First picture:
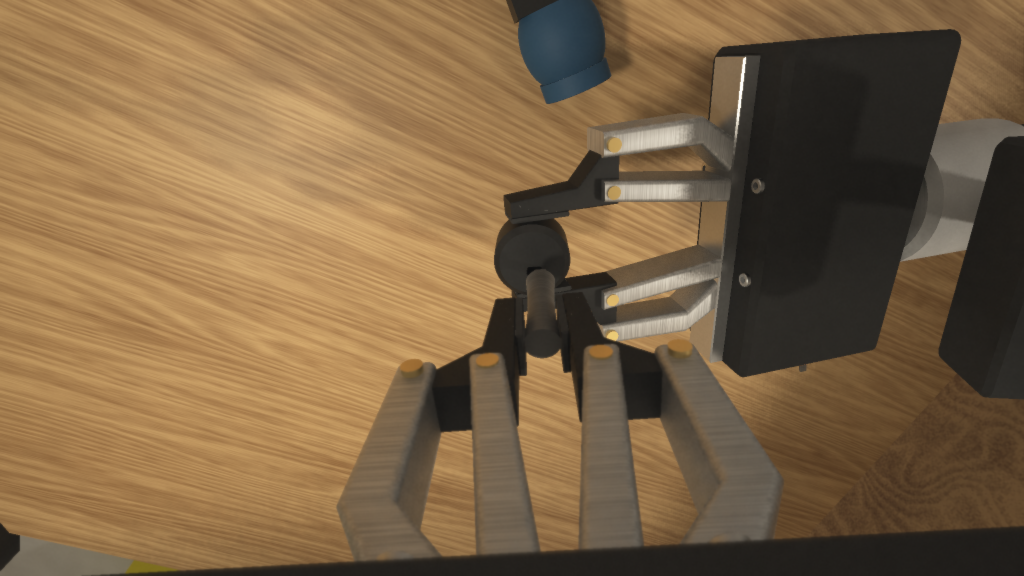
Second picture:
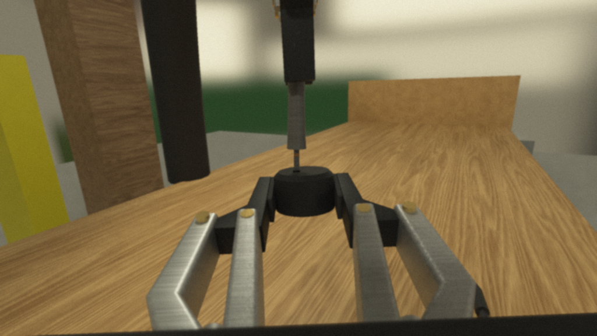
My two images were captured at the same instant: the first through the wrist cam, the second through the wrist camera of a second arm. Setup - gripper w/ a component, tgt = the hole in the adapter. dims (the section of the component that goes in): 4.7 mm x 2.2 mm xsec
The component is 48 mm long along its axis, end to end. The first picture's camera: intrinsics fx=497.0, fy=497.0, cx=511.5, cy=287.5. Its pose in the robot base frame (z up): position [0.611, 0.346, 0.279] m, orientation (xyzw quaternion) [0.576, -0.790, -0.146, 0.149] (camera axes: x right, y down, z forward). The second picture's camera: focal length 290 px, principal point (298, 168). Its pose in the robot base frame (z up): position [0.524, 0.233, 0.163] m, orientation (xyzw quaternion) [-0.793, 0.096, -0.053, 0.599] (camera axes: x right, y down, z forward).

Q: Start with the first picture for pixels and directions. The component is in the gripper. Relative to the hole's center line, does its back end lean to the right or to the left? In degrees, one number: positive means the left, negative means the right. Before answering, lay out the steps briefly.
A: Leading end at (540, 271)
30 mm back along its center line: (541, 311)
If it were straight, that would be at (542, 316)
The difference has a component of 0.9 px to the left
At about 3.69 px/mm, that's 0.9 / 3.69 = 0.2 mm
Its back end leans asin(0.2 / 30) = 0° that way
=> 0

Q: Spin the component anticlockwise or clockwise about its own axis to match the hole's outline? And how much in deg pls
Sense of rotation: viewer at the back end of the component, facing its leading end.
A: 1° clockwise

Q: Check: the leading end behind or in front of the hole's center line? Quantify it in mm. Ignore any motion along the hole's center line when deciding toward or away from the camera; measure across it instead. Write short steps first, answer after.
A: The first picture: leading end at (540, 271), hole at (534, 271)
The second picture: leading end at (296, 169), hole at (296, 171)
Let g be the gap along the axis, d the offset away from the first picture's camera, and s the offset to the right in the first picture
s ≈ 1.8 mm
In the first picture it looks 0.3 mm out along the axis: 0.4 g + 0.92 d - 0.01 s = 0.3
In the second picture it looks 0.8 mm out along the axis: 0.98 g + 0.01 d - 0.19 s = 0.8
Solving: g = 1.2 mm, d = -0.2 mm
=> 0.2 mm in front

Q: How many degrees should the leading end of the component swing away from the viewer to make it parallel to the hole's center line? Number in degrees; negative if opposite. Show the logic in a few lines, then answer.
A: Leading end at (540, 271)
30 mm back along its center line: (541, 311)
If it were straight, that would be at (542, 316)
The difference has a component of 4.7 px toward the viewer
At about 3.24 px/mm, that's 4.7 / 3.24 = 1.5 mm
Its back end leans asin(1.5 / 30) = 3° that way, so its leading end points away from the viewer
=> -3

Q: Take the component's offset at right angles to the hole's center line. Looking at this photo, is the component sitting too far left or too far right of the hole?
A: It's sitting too far right.
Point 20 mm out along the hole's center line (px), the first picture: (535, 298)
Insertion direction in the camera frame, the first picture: [0.03, -0.43, 0.90]
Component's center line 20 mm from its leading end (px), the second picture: (296, 119)
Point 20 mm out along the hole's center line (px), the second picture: (293, 122)
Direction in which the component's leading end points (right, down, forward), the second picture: [0.00, 0.98, 0.17]
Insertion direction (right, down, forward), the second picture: [0.05, 0.98, 0.18]
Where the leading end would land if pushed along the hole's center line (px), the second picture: (296, 171)
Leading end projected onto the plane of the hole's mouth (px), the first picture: (540, 270)

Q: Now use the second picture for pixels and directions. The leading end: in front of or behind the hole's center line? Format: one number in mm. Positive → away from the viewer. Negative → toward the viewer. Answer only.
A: -1.8

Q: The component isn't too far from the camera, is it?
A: No, it isn't.
